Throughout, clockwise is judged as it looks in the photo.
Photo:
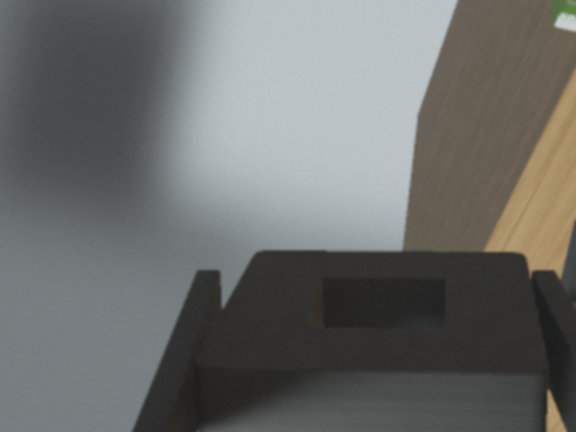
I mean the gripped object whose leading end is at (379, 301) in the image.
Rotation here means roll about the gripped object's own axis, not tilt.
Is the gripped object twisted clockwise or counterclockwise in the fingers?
Clockwise

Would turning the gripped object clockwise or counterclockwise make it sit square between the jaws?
Counterclockwise
